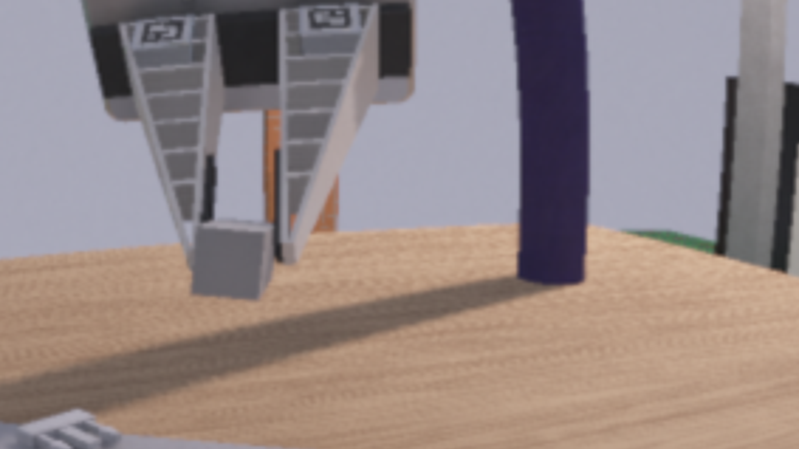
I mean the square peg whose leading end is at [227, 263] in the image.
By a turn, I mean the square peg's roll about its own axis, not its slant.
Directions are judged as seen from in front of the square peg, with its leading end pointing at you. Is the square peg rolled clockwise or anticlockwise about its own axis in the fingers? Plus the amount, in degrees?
9 degrees clockwise

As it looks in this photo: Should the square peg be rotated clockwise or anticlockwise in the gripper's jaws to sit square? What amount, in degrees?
9 degrees anticlockwise
